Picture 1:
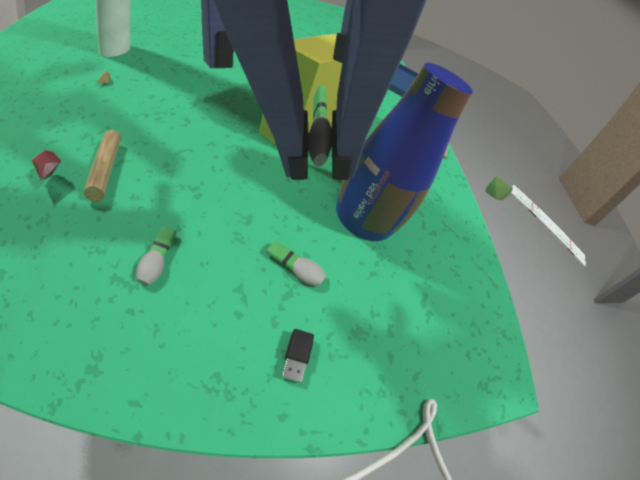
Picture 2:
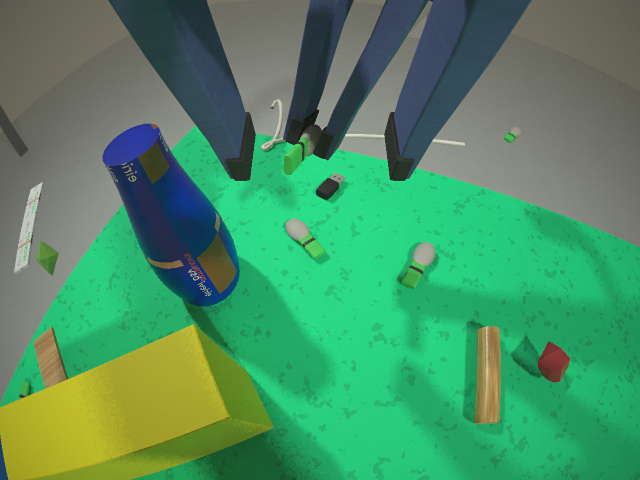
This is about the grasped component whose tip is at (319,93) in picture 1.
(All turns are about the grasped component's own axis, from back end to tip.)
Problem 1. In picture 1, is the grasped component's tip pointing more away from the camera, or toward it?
Away
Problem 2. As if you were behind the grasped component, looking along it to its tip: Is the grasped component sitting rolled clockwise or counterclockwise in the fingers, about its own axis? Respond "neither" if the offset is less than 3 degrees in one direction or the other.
Clockwise
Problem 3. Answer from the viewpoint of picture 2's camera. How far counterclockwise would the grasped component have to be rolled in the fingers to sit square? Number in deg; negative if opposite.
-15
